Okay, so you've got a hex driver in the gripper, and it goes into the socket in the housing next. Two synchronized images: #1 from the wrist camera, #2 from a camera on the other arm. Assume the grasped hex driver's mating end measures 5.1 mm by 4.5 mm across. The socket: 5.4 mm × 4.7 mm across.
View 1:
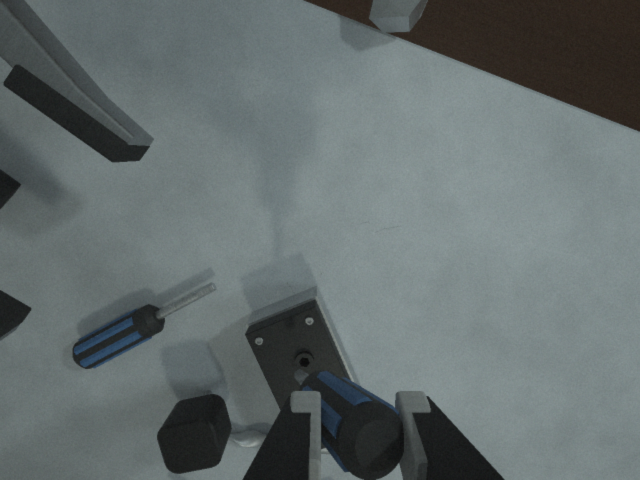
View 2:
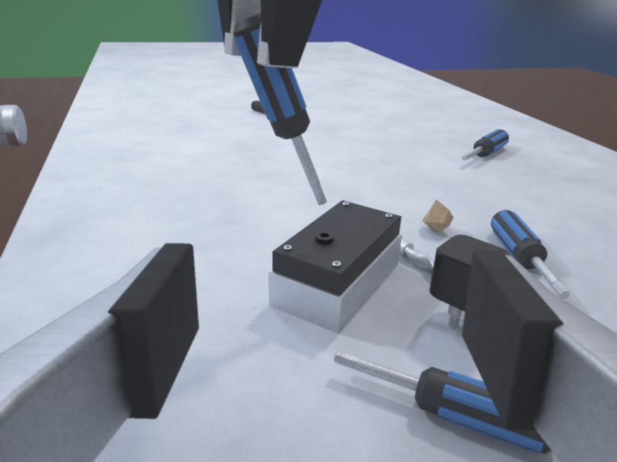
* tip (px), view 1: (299, 374)
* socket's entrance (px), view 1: (304, 362)
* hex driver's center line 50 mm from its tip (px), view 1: (331, 403)
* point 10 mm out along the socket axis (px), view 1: (303, 372)
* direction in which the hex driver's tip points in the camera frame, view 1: [-0.26, 0.15, 0.96]
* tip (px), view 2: (322, 203)
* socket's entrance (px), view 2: (324, 235)
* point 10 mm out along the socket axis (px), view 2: (325, 217)
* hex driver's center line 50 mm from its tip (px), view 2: (283, 104)
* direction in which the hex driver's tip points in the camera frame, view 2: [0.35, 0.84, 0.41]
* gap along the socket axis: 19 mm
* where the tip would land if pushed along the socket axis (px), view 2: (320, 238)
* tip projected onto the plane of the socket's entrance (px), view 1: (301, 355)

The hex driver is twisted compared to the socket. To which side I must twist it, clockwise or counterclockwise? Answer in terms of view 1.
Counterclockwise

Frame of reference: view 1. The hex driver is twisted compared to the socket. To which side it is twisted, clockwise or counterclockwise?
Clockwise

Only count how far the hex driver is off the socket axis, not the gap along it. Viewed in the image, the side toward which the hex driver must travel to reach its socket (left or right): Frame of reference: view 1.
Right

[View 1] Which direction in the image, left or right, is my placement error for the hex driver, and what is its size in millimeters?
Left, 2 mm

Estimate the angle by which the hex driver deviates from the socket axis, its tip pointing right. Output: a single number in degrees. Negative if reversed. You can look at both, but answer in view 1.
-13.1

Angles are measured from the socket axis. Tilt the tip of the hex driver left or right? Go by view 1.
Right

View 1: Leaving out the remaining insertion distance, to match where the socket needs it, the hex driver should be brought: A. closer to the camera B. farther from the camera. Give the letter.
B

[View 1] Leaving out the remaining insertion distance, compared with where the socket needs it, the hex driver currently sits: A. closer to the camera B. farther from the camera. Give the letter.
A

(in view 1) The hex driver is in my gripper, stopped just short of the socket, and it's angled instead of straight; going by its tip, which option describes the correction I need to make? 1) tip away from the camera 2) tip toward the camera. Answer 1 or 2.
2

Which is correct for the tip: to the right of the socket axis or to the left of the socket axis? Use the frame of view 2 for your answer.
left

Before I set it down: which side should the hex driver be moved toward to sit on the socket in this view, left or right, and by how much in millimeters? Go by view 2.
Right, 2 millimeters
